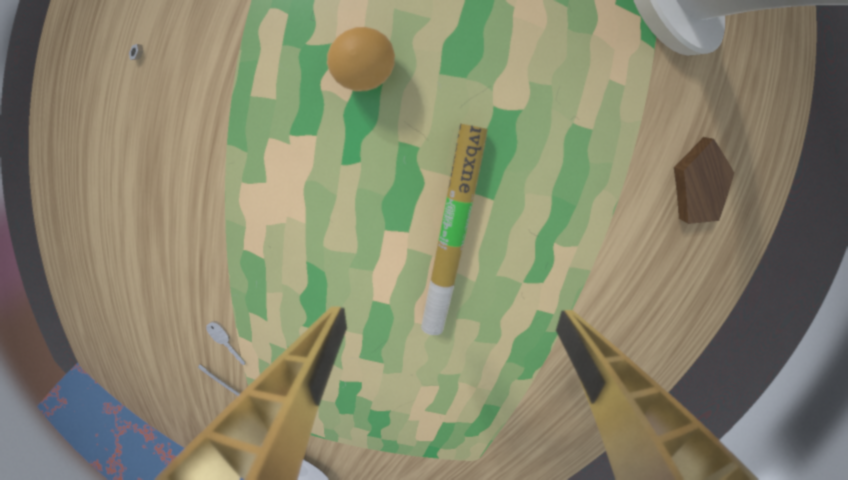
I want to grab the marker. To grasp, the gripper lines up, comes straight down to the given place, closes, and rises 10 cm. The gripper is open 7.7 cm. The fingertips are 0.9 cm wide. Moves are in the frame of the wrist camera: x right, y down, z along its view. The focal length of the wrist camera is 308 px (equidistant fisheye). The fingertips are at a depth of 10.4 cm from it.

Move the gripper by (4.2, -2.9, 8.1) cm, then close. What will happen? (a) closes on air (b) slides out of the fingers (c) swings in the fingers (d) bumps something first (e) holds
d
